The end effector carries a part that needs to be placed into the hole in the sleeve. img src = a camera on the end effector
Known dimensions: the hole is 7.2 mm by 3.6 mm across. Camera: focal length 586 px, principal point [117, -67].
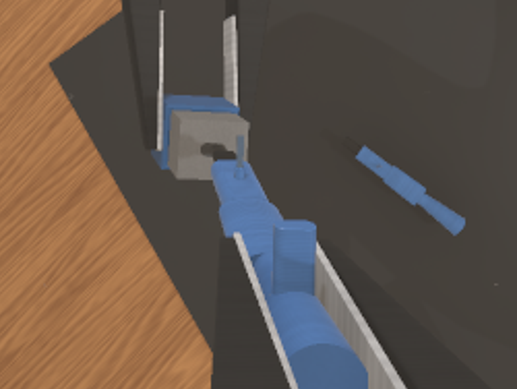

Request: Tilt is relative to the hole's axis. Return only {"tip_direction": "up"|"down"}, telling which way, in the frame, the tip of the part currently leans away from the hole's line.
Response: {"tip_direction": "up"}

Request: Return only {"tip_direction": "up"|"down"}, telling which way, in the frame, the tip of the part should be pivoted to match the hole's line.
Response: {"tip_direction": "down"}

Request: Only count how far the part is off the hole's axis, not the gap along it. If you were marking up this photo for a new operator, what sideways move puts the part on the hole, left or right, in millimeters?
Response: Left, 2.0 mm

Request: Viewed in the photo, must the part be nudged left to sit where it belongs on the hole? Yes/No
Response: Yes

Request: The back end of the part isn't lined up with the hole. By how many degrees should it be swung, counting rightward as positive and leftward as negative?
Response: +8°
